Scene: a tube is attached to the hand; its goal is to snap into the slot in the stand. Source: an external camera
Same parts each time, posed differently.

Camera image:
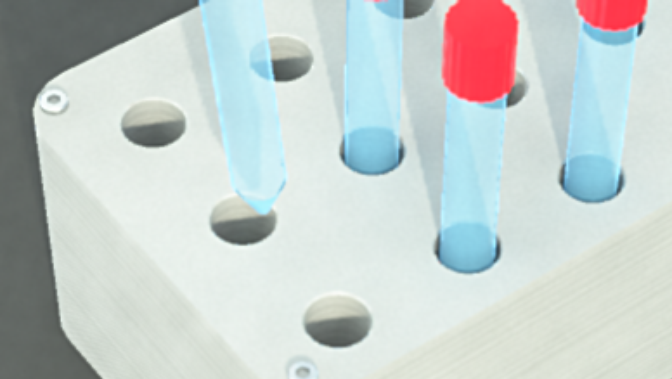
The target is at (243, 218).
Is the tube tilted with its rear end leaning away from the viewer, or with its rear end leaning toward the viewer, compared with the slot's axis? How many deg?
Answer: Toward, 5 degrees
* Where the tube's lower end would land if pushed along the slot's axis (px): (264, 230)

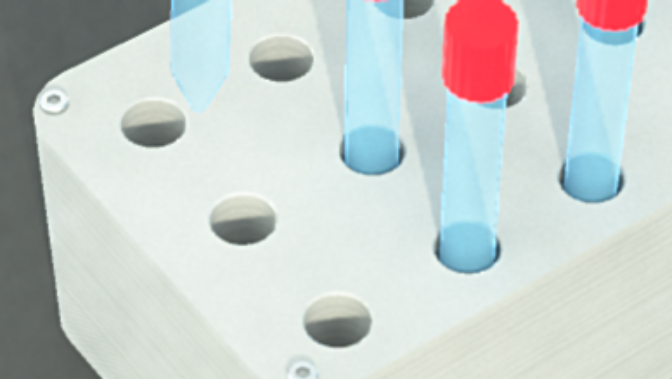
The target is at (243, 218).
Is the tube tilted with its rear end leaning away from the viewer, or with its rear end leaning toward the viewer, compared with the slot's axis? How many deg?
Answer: Away, 5 degrees
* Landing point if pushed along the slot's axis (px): (205, 228)

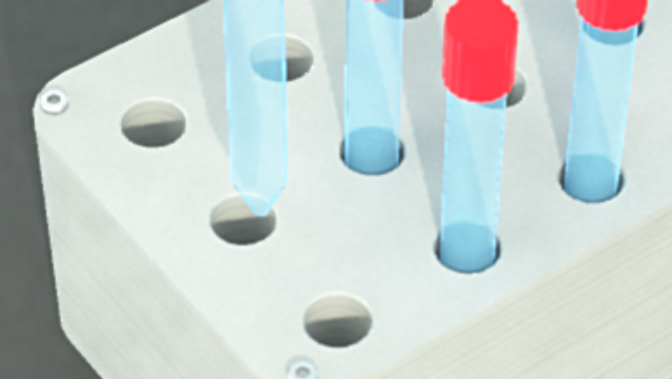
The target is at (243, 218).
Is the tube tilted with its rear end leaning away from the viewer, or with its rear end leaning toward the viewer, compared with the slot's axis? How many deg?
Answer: 0 degrees
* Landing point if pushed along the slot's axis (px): (261, 236)

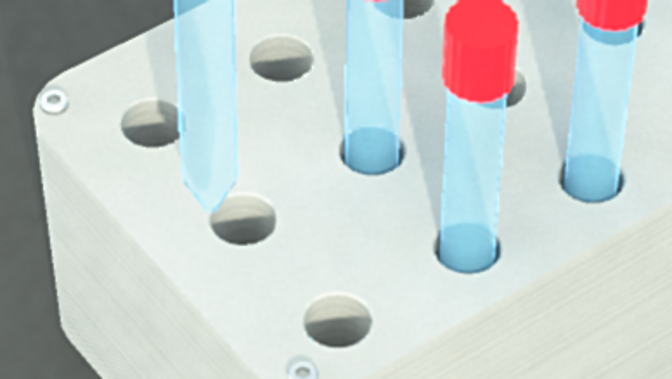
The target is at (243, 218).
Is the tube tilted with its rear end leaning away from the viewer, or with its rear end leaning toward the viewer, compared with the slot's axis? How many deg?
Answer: 0 degrees
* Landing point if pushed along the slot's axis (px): (211, 228)

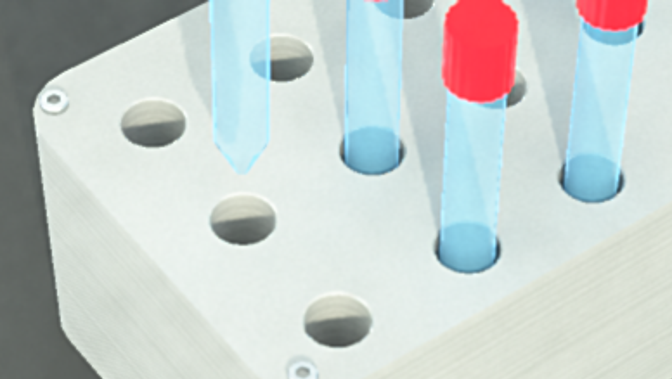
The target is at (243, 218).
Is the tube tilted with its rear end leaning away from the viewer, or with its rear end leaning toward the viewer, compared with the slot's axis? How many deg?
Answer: Toward, 1 degree
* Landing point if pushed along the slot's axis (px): (243, 199)

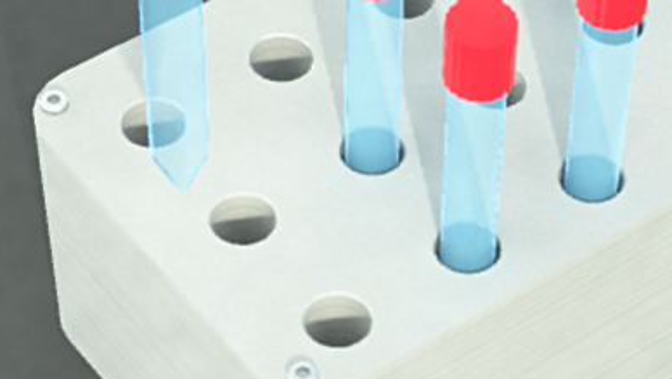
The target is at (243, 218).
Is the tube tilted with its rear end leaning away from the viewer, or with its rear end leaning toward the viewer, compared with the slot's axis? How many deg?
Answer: 0 degrees
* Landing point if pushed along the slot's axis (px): (187, 270)
